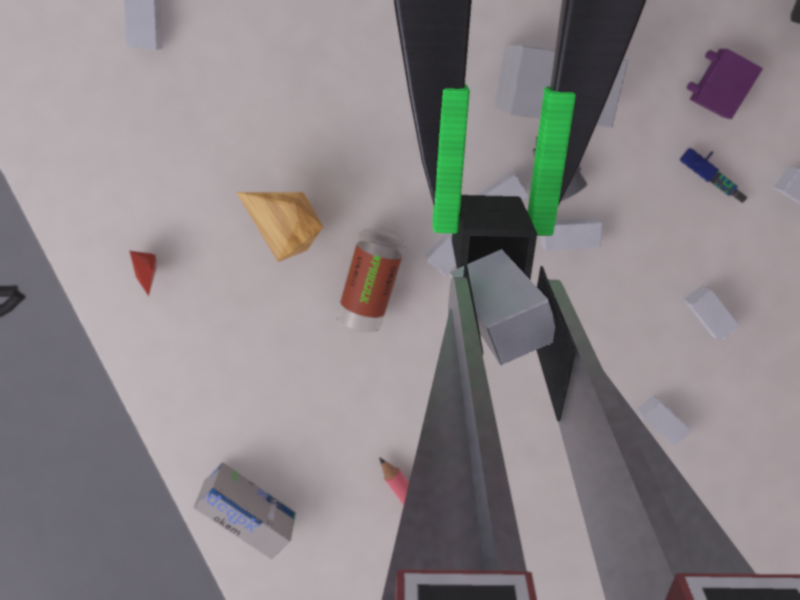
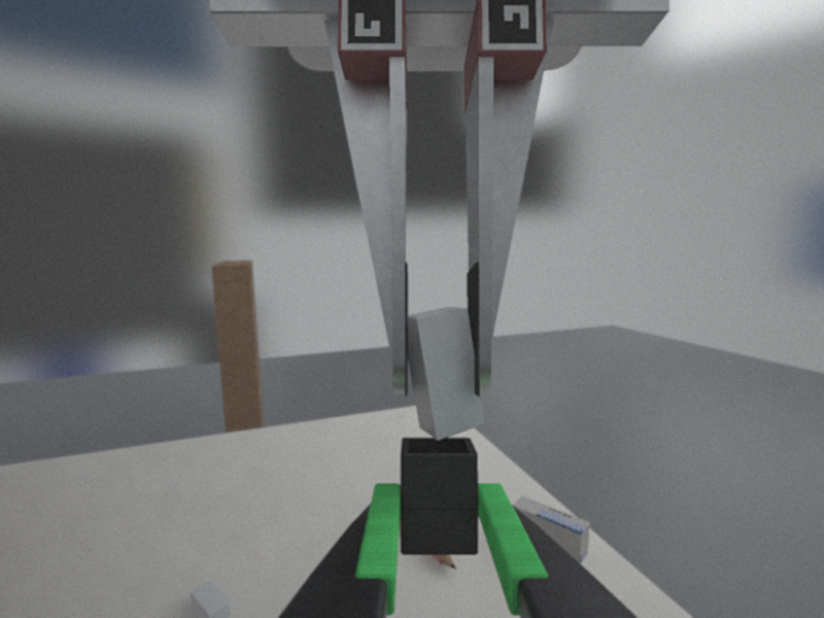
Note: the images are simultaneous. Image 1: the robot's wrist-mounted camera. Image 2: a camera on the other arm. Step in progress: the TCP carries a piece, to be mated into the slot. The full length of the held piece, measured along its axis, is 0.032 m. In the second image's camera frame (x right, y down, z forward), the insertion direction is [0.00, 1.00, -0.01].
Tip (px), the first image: [481, 278]

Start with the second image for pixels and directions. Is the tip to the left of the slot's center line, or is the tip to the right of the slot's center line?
Right

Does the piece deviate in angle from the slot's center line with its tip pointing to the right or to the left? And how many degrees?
8.9° right
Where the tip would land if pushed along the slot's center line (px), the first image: [479, 271]
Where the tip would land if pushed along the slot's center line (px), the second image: [451, 441]

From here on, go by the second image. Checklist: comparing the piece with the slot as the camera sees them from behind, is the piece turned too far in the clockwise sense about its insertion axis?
No

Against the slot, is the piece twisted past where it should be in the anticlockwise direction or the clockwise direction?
anticlockwise
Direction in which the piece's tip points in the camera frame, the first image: [-0.18, -0.41, 0.90]
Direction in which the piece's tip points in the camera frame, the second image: [0.16, 0.98, 0.09]

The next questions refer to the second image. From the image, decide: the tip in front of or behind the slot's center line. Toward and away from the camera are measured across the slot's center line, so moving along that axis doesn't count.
Behind
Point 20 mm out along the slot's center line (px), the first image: [509, 295]
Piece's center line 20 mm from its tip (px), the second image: [440, 355]
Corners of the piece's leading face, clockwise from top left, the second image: [419, 429], [464, 414], [485, 424], [437, 441]
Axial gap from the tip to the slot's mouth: 3.7 mm
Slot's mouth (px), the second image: [437, 446]

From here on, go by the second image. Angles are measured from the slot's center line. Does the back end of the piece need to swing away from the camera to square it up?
Yes

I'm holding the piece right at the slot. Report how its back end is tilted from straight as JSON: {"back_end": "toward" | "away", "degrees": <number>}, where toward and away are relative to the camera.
{"back_end": "toward", "degrees": 6.5}
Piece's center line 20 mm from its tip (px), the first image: [506, 310]
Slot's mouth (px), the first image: [497, 256]

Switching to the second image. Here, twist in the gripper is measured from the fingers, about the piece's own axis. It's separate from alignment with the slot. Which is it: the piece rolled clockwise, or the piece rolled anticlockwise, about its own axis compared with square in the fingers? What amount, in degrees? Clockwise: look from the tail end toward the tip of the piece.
23.4° anticlockwise
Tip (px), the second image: [451, 427]

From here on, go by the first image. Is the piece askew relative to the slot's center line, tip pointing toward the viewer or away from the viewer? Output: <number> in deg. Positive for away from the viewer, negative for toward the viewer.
2.3
